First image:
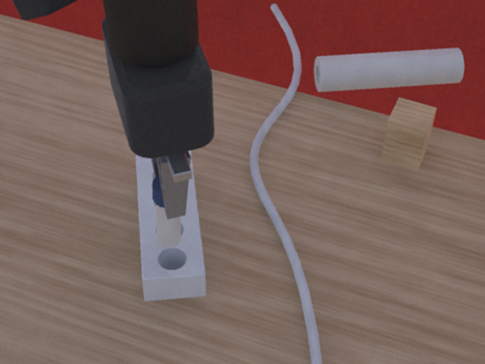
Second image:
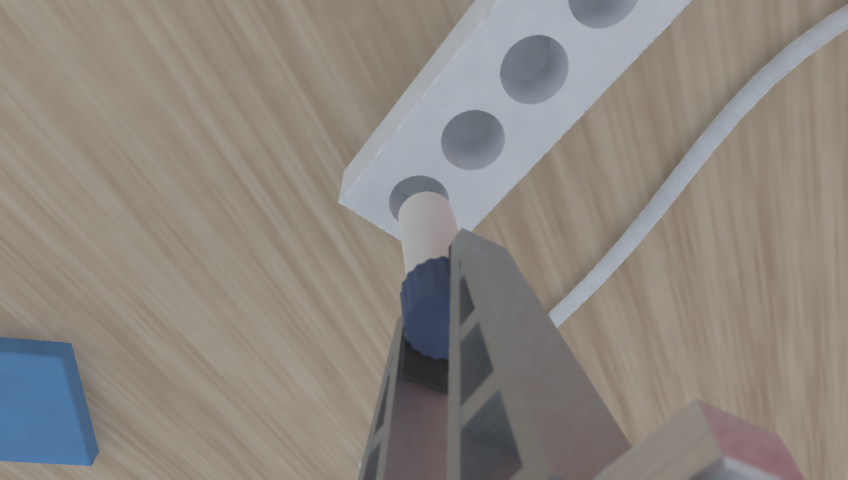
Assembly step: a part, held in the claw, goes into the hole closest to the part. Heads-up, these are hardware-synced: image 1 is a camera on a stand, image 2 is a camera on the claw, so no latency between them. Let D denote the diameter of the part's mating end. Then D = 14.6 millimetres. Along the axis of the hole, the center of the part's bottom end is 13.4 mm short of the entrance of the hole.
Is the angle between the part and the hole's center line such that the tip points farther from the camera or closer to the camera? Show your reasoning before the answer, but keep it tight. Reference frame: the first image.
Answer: Tip at (168, 240)
10 mm back along its center line: (168, 228)
If it were straight, that would be at (168, 228)
The difference has a component of 0.7 px farther from the camera
At about 1.25 px/mm, that's 0.7 / 1.25 = 0.6 mm
Its back end leans asin(0.6 / 10) = 3° that way, so its tip points closer to the camera
So: closer
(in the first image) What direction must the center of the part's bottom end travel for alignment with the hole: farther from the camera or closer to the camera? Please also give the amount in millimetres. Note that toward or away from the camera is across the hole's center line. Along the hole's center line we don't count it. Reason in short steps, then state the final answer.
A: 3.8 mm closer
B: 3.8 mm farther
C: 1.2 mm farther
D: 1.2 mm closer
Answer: The first image: tip at (168, 240), hole at (172, 258)
The second image: tip at (425, 214), hole at (419, 202)
Let g be the gap along the axis, d the offset away from the first image's camera, and s the offset to the right in the first image
s ≈ -1.5 mm
In the first image it looks 11.5 mm out along the axis: 0.64 g + 0.77 d = 11.5
In the second image it looks 3.2 mm out along the axis: 0.49 g - 0.64 d + 0.59 s = 3.2
Solving: g = 13.4 mm, d = 3.8 mm
So: A
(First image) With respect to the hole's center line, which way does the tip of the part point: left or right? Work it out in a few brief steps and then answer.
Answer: Tip at (168, 240)
10 mm back along its center line: (168, 228)
If it were straight, that would be at (168, 228)
The difference has a component of 0.5 px right
At about 1.68 px/mm, that's 0.5 / 1.68 = 0.3 mm
Its back end leans asin(0.3 / 10) = 2° that way, so its tip points left
So: left
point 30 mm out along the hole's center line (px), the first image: (170, 226)
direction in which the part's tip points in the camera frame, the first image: [-0.06, 0.74, 0.67]
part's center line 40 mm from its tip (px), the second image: (445, 307)
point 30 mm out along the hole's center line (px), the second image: (423, 261)
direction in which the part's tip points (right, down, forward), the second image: [-0.10, -0.52, 0.85]
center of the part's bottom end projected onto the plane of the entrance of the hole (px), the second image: (423, 191)
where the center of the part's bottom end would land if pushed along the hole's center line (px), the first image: (169, 254)
